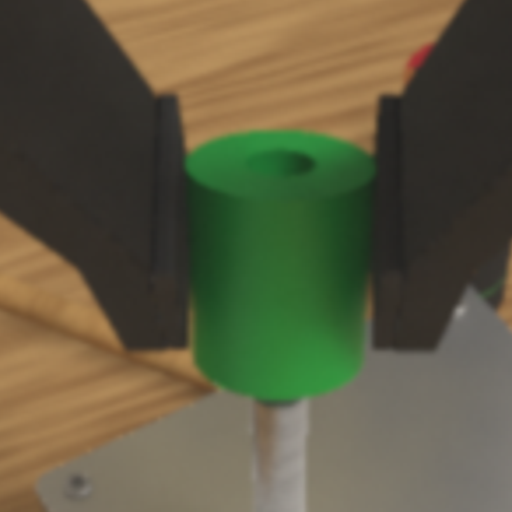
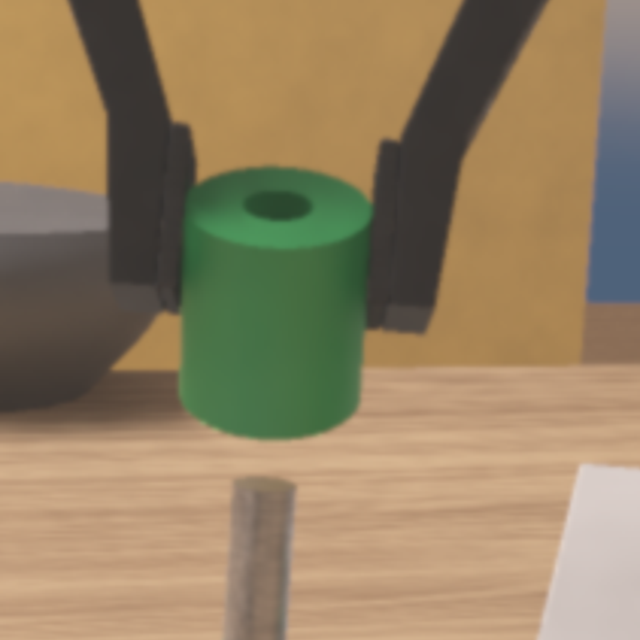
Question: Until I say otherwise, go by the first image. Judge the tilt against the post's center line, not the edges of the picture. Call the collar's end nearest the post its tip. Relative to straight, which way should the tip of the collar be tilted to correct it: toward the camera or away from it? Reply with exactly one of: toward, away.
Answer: away
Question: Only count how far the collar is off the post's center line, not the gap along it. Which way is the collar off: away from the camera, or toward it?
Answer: toward
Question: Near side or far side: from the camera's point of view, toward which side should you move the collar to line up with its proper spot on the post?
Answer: Far side
